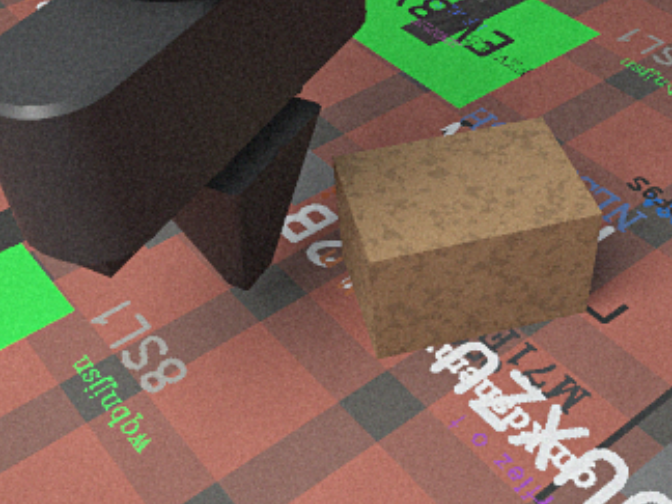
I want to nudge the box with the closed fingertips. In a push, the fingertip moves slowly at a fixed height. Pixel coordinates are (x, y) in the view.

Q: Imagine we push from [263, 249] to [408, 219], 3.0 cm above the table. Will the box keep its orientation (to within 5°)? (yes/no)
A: yes
